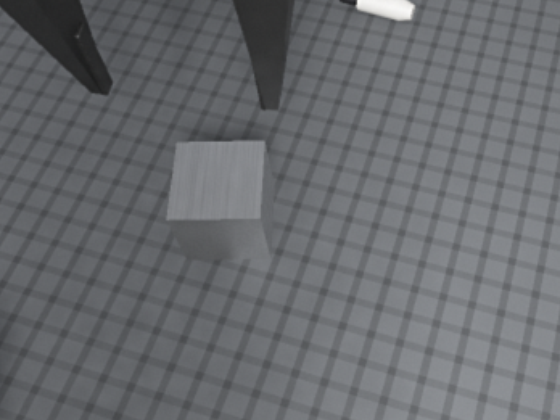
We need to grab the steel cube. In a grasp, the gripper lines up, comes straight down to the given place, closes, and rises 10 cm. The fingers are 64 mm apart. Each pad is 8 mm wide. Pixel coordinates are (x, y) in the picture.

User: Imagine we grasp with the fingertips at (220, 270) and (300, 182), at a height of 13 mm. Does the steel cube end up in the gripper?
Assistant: No
